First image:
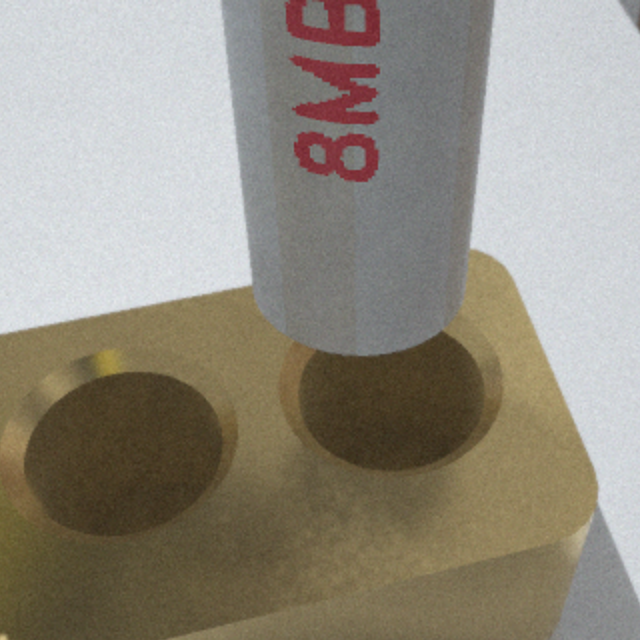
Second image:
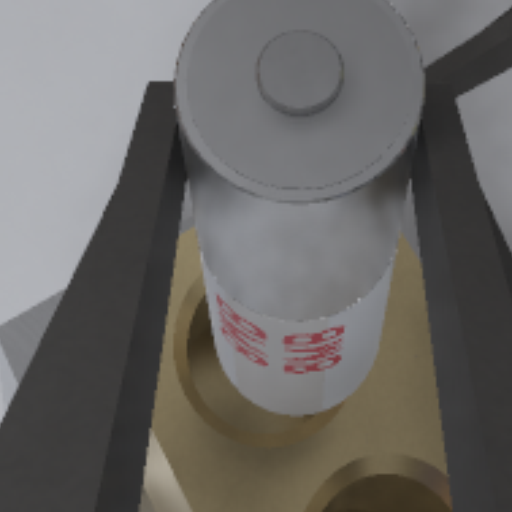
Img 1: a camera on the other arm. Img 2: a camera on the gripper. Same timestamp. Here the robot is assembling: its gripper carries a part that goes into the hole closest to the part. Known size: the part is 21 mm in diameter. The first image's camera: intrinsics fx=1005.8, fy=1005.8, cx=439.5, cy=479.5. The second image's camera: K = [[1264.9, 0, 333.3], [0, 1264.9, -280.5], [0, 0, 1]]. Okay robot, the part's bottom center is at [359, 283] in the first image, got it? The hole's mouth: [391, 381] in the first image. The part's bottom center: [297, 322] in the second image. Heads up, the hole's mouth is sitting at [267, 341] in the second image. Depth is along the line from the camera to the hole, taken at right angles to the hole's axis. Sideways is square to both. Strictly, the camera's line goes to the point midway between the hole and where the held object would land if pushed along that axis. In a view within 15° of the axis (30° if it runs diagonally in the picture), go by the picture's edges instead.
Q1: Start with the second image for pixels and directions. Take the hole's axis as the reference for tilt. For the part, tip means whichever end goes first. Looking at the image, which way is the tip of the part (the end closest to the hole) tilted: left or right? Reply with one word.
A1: right
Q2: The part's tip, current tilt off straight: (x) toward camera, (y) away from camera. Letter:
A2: y
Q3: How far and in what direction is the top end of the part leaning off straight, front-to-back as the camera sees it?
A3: 3° toward the camera
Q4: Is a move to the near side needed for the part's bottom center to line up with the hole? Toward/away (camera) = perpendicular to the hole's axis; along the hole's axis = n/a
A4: No
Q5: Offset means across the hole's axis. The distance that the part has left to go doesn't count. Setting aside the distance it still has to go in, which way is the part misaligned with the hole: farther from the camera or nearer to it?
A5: Nearer
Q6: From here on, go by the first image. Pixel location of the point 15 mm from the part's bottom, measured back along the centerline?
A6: [359, 151]
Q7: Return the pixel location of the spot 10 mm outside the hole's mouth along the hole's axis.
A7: [389, 324]
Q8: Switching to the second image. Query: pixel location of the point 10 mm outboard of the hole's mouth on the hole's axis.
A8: [277, 319]
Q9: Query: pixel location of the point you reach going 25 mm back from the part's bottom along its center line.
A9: [298, 256]
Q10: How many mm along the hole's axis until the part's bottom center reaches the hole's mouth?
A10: 17.4 mm
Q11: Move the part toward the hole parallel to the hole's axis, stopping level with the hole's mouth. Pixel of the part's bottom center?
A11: [279, 360]
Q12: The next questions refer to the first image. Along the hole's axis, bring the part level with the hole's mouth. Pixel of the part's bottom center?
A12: [366, 387]
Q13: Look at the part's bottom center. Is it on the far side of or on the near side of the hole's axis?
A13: Near side
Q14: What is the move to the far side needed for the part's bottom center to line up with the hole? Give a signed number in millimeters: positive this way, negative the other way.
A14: 0.7
